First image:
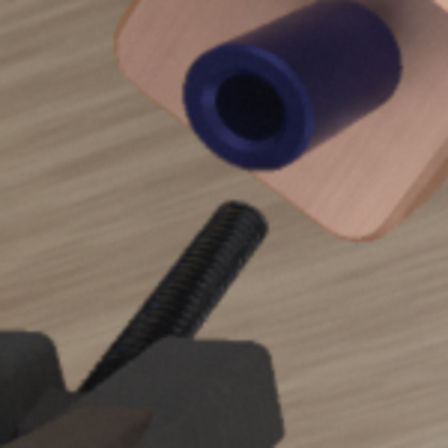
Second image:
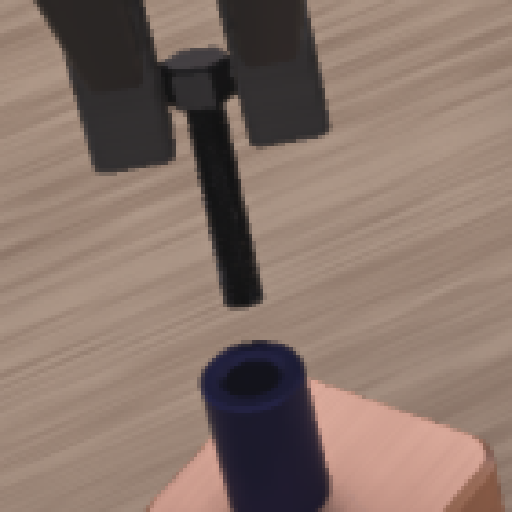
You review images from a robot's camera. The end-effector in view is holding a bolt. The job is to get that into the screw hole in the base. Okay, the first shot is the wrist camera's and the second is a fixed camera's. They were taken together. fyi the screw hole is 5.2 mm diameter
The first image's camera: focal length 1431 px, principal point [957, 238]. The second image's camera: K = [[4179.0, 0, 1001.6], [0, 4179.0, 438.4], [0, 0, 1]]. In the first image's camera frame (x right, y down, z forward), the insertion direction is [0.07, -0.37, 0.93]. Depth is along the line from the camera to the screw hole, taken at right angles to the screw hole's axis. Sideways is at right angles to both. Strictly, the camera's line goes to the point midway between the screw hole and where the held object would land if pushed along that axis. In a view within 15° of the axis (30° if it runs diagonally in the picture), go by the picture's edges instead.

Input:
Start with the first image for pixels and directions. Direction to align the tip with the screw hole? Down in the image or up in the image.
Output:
Up

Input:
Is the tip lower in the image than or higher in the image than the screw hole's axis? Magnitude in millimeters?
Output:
Lower, 6.6 mm

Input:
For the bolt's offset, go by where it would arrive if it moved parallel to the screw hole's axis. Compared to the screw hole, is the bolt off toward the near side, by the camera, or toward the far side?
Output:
Toward the far side, 4.3 mm.

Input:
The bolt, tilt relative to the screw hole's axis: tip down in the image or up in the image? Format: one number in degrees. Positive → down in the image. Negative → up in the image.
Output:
-15

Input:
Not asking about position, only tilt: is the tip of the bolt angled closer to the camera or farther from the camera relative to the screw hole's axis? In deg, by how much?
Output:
Closer, 10°

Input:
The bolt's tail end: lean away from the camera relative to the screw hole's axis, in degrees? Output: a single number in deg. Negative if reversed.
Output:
10
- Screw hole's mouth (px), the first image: [245, 110]
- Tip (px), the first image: [243, 219]
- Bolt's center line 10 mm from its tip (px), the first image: [176, 309]
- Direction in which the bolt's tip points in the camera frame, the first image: [0.08, -0.63, 0.77]
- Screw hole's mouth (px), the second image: [251, 373]
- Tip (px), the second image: [244, 301]
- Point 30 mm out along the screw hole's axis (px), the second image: [192, 125]
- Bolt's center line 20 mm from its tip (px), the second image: [204, 106]
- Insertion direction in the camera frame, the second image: [0.05, 0.72, 0.69]
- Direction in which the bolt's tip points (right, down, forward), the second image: [0.10, 0.89, 0.44]
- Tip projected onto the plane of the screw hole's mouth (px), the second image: [248, 318]
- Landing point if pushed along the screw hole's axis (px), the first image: [259, 209]
